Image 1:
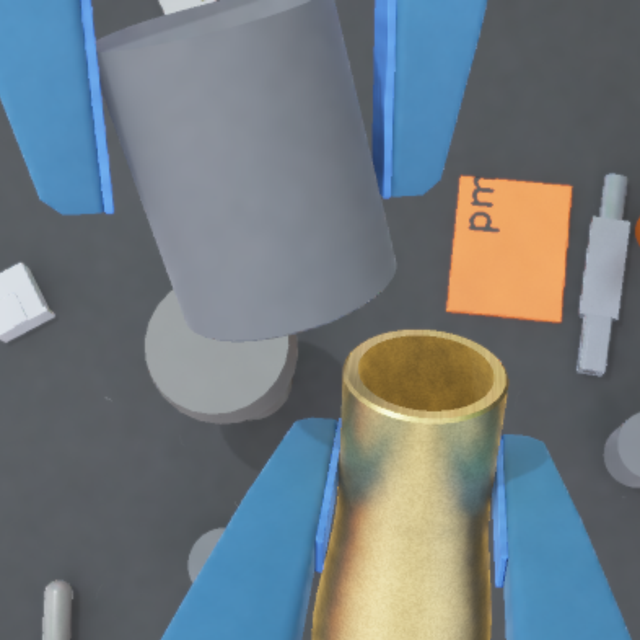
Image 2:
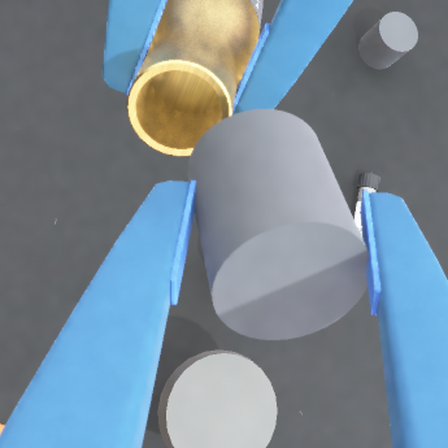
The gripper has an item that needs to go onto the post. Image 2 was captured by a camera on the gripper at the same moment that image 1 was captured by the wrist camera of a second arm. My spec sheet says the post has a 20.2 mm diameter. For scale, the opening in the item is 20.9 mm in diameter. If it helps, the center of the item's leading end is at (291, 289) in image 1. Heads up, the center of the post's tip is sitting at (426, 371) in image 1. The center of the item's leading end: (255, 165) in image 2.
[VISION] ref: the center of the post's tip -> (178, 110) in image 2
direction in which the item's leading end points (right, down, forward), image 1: [0.21, 0.85, 0.49]
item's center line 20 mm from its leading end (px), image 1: (240, 119)
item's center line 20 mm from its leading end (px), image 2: (278, 238)
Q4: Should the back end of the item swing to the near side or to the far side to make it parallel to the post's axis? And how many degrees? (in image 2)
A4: 7° to the near side
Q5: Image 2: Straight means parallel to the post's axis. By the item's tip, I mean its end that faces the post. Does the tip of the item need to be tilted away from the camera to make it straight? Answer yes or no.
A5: yes
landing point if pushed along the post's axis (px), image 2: (257, 142)
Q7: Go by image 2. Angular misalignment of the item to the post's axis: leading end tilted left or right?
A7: left
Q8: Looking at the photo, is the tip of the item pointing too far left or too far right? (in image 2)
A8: It's pointing too far left.
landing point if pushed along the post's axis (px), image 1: (291, 358)
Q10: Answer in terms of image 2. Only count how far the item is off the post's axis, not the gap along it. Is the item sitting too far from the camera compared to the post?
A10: Yes
